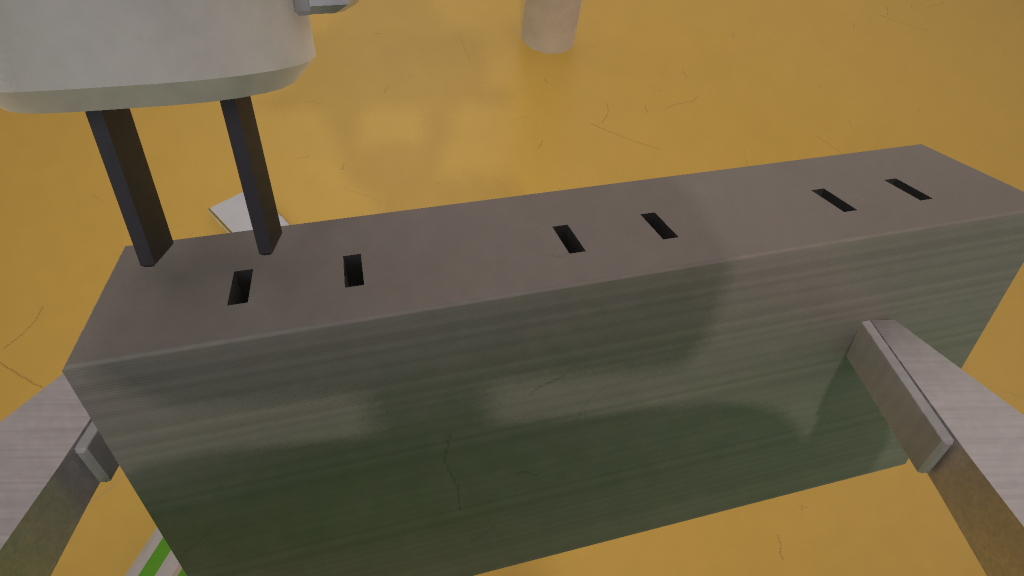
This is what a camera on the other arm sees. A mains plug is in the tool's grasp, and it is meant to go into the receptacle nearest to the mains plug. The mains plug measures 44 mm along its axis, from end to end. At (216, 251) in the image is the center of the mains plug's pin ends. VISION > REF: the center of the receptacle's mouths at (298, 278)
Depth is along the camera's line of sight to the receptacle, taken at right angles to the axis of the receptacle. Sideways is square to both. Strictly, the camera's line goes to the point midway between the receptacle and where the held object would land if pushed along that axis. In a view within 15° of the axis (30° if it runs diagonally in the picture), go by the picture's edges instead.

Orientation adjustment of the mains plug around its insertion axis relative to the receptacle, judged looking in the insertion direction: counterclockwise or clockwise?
counterclockwise
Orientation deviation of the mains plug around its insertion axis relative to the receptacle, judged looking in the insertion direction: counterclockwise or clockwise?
clockwise
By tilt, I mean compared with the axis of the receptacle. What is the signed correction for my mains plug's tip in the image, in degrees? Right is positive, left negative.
2.1°
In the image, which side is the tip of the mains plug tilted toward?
Left
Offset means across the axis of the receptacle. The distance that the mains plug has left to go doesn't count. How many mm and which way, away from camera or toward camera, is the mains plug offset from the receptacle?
6 mm away from the camera.
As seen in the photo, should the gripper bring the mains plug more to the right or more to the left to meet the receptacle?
It should bring it more to the right.
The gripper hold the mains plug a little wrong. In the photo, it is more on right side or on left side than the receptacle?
Left side
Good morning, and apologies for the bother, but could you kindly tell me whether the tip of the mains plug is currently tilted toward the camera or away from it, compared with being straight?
Toward
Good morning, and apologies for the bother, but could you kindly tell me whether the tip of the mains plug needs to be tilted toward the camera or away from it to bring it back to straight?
Away
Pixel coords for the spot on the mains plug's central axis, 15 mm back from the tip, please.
(178, 122)
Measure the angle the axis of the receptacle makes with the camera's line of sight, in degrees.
57.9
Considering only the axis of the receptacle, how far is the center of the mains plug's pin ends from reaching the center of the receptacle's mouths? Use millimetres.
2 mm
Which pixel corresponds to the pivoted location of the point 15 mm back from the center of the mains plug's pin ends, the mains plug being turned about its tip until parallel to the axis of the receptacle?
(172, 128)
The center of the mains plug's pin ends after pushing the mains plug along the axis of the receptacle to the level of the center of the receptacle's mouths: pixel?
(222, 268)
